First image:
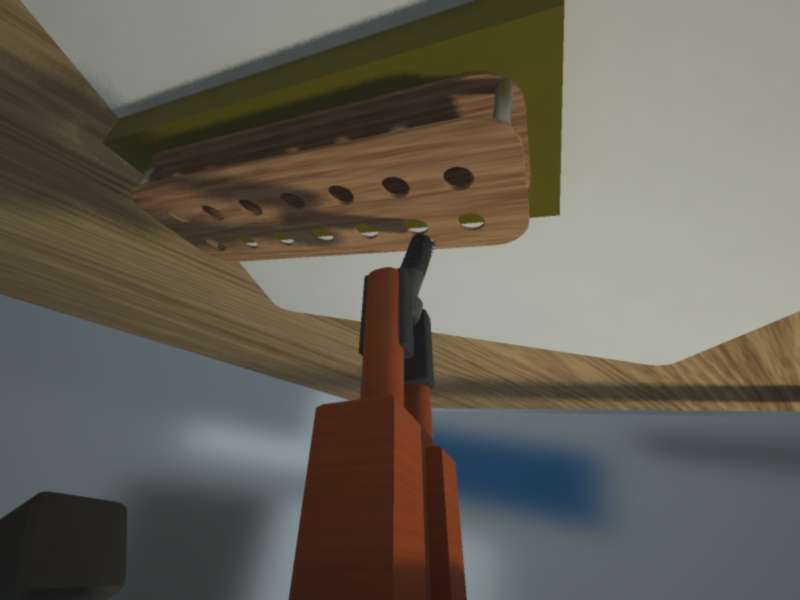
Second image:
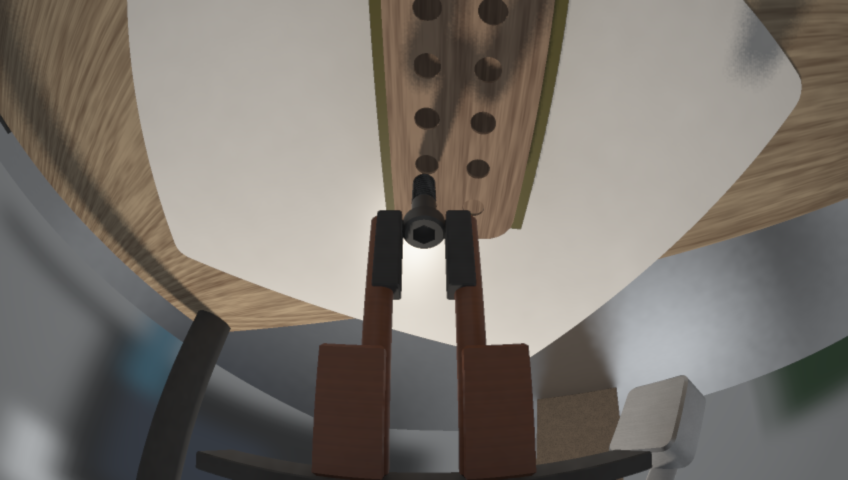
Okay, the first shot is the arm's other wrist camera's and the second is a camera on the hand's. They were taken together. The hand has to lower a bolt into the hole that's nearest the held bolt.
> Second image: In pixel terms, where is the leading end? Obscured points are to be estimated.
(424, 182)
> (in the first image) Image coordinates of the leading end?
(423, 241)
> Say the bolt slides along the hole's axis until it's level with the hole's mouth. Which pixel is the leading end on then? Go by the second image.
(426, 173)
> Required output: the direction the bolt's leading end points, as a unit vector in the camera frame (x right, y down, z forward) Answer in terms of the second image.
[0.00, -0.66, 0.75]
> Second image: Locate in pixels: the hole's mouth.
(426, 164)
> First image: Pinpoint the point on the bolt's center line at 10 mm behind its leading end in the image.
(416, 261)
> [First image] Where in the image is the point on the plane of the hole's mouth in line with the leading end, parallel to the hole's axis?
(426, 226)
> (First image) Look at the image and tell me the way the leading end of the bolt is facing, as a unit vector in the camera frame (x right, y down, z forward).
[0.30, -0.82, 0.48]
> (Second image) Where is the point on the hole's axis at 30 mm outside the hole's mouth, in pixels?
(416, 209)
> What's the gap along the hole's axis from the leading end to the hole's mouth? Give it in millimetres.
7.4 mm
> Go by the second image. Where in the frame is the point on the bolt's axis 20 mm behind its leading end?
(424, 210)
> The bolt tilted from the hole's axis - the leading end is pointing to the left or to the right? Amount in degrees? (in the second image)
6° left
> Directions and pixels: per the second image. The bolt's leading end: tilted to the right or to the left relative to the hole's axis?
Left
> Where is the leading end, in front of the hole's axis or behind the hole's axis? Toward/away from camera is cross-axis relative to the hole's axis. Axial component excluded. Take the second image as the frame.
Behind
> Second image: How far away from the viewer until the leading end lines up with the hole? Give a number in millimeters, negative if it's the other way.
-4.4
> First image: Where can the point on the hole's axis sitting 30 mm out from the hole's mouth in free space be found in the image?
(402, 292)
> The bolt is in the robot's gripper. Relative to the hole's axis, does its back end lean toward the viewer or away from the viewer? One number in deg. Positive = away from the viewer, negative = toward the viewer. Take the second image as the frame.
-7
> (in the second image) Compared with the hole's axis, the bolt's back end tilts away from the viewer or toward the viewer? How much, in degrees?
7° toward
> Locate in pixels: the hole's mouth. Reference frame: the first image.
(415, 227)
